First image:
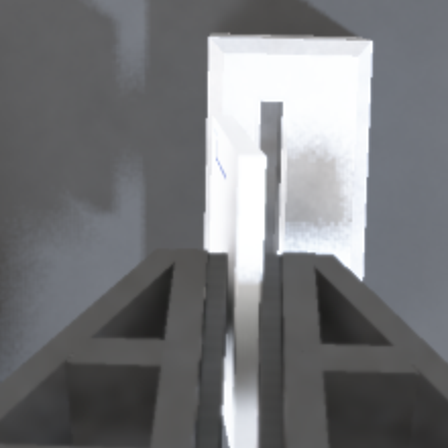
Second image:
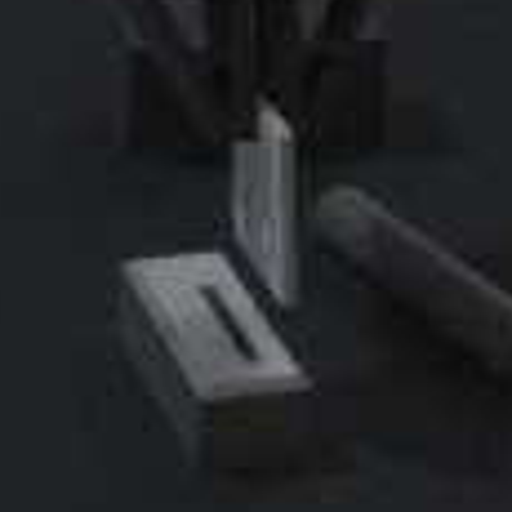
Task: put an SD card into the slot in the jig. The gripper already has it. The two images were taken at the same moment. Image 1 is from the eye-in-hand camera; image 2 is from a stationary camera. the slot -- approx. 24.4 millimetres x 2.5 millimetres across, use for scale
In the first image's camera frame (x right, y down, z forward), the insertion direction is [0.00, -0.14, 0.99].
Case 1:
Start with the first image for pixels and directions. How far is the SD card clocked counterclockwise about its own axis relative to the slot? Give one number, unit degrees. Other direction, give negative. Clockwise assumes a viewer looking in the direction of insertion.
0.0
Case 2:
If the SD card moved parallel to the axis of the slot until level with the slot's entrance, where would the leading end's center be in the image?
(220, 212)
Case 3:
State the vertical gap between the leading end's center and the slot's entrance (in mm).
9.0 mm
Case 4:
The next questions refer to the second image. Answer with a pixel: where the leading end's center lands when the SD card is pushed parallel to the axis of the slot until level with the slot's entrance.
(261, 317)
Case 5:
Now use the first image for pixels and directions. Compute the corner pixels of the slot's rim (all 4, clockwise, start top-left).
(260, 101), (283, 102), (276, 314), (255, 313)
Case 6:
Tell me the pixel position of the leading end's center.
(219, 227)
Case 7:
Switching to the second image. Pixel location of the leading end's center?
(264, 271)
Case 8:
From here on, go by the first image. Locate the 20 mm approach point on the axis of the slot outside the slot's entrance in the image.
(275, 245)
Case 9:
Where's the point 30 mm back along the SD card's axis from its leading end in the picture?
(245, 300)
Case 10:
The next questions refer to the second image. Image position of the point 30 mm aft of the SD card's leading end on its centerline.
(261, 113)
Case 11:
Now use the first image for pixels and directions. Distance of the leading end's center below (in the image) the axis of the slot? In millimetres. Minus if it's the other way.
0.4
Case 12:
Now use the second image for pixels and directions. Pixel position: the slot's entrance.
(230, 322)
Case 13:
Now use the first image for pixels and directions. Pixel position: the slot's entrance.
(268, 209)
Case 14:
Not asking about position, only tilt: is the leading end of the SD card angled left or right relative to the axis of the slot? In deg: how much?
left, 4.5 deg
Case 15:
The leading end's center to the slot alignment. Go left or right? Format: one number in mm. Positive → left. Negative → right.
-5.5
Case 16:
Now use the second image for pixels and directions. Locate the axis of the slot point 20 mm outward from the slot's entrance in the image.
(237, 219)
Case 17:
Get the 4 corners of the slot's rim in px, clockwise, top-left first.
(200, 287), (214, 285), (262, 359), (247, 361)
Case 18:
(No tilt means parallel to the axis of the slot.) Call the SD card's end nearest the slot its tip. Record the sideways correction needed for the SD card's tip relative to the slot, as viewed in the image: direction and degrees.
Left, 4.3°
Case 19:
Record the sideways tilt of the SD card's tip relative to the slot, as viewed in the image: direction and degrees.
Right, 4.3°
